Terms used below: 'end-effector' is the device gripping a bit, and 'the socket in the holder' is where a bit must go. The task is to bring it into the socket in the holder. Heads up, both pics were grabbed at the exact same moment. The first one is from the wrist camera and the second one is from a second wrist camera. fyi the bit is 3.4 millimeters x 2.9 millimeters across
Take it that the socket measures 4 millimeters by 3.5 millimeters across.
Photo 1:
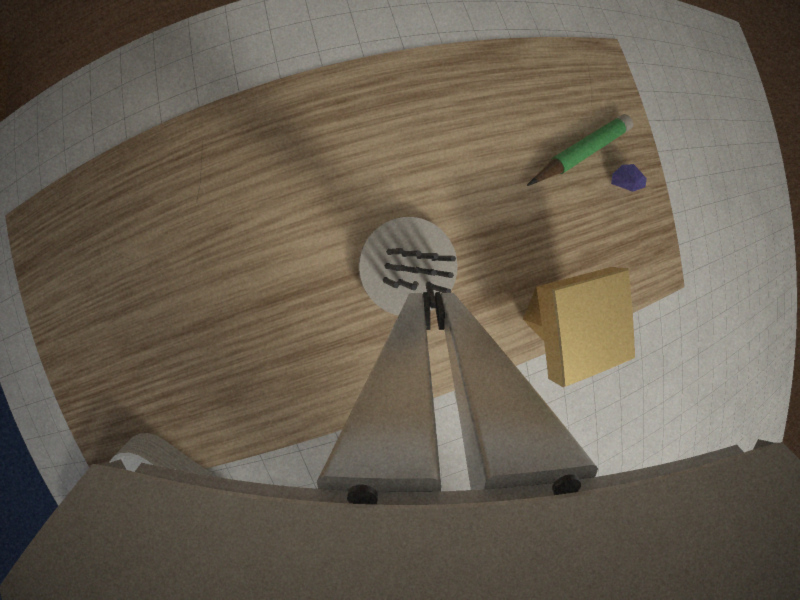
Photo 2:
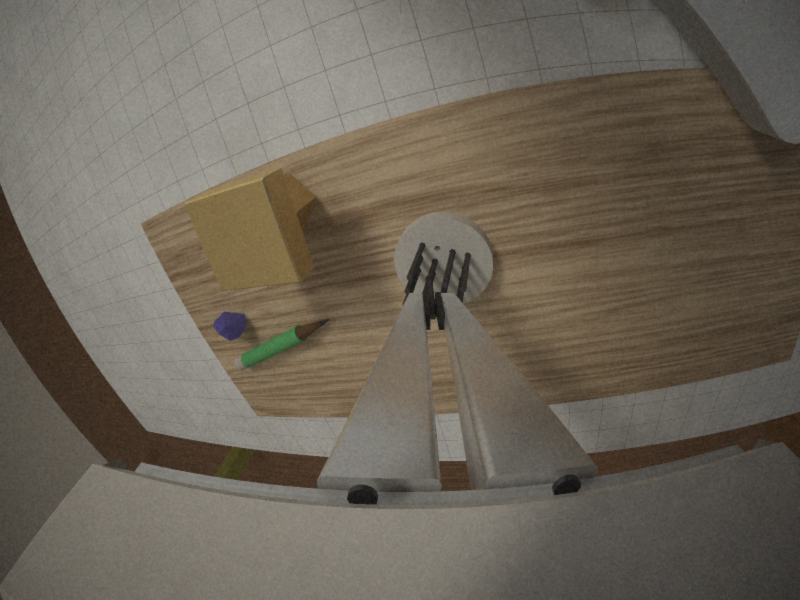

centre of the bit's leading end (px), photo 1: [428, 284]
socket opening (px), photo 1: [415, 283]
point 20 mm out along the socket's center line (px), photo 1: [423, 286]
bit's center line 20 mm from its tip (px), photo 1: [430, 292]
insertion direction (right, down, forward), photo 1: [-0.17, -0.12, 0.98]
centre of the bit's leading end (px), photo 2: [428, 277]
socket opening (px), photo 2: [437, 248]
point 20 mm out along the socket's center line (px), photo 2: [432, 264]
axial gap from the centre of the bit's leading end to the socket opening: 30.4 mm
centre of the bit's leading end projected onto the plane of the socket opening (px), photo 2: [436, 251]
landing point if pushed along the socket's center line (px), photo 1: [416, 280]

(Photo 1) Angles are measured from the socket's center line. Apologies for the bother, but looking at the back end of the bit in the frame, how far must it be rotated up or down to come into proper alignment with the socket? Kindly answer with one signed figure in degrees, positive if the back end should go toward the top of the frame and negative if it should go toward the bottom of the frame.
+7.5°

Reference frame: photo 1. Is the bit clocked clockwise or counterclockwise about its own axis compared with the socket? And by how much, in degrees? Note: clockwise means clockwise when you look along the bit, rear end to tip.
Can't tell exactly from this view: somewhere between 10.0° clockwise and 32.0° counterclockwise. I'd look again from closer, or from another side.

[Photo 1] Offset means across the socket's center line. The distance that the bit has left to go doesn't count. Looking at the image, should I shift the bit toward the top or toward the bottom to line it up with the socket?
Shift it toward the bottom of the image.

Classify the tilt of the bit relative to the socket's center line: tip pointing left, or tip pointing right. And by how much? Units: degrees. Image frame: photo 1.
right, 11.1°

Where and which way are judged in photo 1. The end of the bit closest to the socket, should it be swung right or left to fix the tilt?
It should be swung left.
